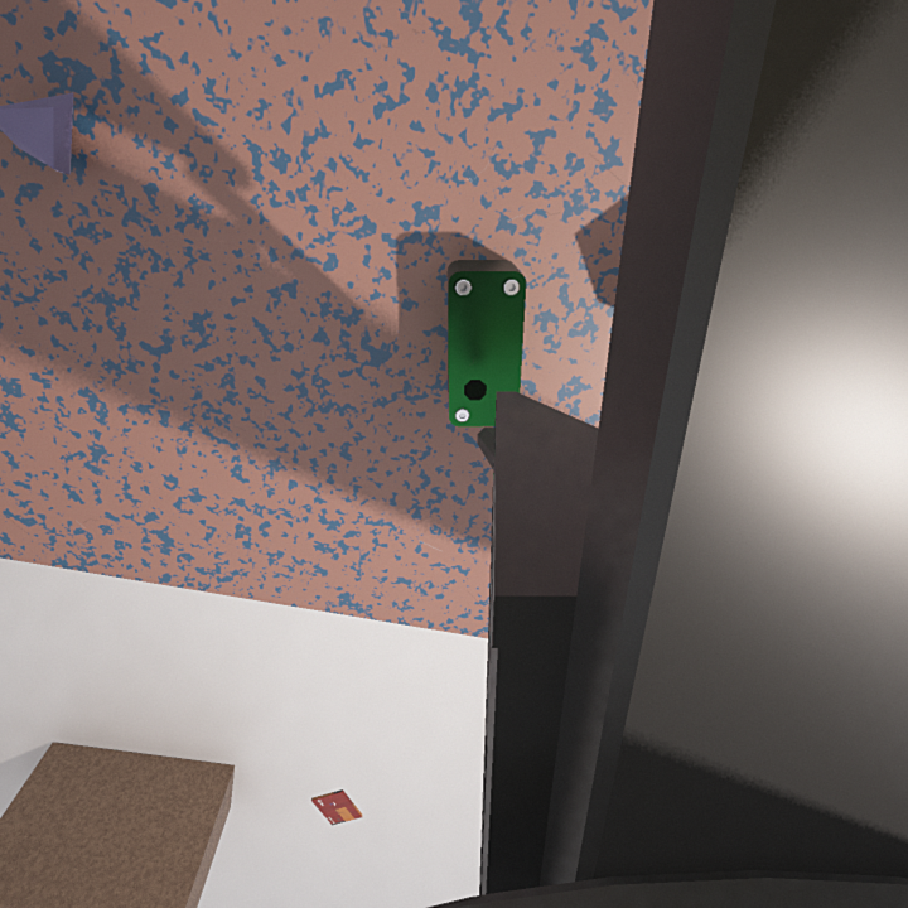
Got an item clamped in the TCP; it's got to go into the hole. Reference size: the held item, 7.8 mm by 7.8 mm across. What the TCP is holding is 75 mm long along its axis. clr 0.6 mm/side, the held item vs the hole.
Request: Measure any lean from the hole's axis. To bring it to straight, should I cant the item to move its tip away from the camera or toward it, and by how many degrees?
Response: Tip toward the camera, 20.0°
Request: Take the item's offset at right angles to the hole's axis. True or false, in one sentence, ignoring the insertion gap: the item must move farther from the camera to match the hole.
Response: False, it must not move farther from the camera.
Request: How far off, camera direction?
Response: 1.7 mm too far from the camera.
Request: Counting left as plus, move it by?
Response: 1.9 mm
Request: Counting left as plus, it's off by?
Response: -1.9 mm
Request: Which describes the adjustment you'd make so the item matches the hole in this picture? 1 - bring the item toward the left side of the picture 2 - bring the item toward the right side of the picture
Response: 1
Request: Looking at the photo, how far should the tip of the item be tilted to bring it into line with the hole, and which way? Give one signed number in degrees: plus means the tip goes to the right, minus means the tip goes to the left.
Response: 3.3°
